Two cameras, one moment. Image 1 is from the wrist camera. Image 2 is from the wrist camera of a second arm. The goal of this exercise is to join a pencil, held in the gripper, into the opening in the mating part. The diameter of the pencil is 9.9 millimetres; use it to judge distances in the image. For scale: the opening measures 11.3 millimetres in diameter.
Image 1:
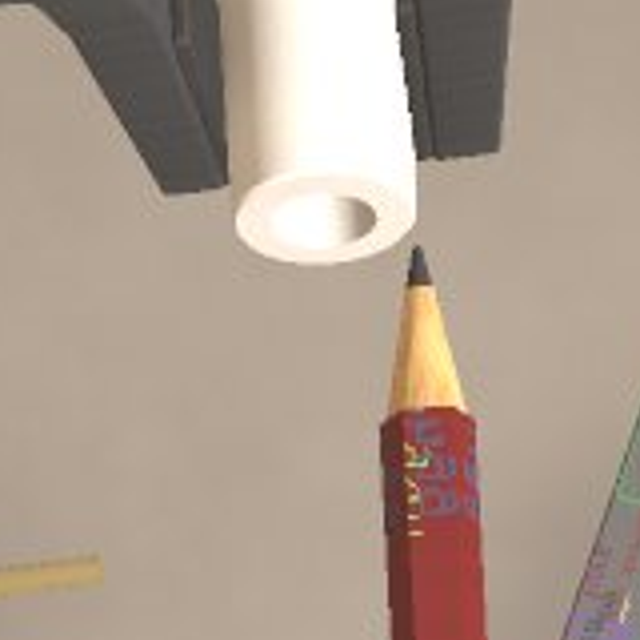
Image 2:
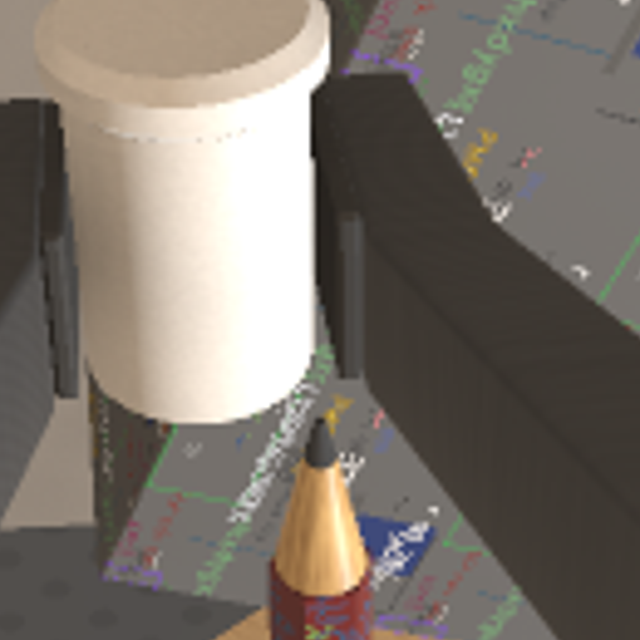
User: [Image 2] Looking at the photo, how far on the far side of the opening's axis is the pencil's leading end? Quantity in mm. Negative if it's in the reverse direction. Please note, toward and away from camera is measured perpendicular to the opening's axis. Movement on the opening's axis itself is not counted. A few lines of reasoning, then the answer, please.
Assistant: Image 2: leading end at (319, 421), opening at (199, 345)
Image 1: leading end at (417, 248), opening at (324, 221)
Let g be the gap along the axis, d the offset away from image 2's camera, and s the offset to the right in image 2
s ≈ 10.3 mm
In image 2 it looks 6.9 mm out along the axis: 0.74 g - 0.67 d + 0.03 s = 6.9
In image 1 it looks 2.9 mm out along the axis: 0.9 g + 0.43 d - 0.09 s = 2.9
Solving: g = 5.9 mm, d = -3.4 mm
So: -3.4
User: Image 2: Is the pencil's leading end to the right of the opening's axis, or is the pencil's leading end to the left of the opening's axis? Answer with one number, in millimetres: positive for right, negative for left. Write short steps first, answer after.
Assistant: Leading end at (319, 421), opening at (199, 345)
Gap along the axis ≈ 5.9 mm
Pushed straight in, it lands at (319, 370)
Its miss has a component of 119.6 px right
Scale that way ≈ 11.61 px/mm
Offset = 119.6 / 11.61 = 10.3 mm
So: 10.3
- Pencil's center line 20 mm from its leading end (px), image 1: (428, 445)
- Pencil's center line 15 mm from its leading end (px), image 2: (320, 539)
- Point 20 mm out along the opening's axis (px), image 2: (208, 505)
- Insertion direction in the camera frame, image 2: [-0.08, -0.85, -0.52]
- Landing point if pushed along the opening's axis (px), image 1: (413, 190)
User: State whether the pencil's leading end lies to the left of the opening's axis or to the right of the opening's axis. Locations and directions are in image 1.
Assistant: Right
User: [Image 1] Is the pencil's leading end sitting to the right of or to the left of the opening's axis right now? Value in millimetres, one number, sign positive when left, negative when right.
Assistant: -9.5
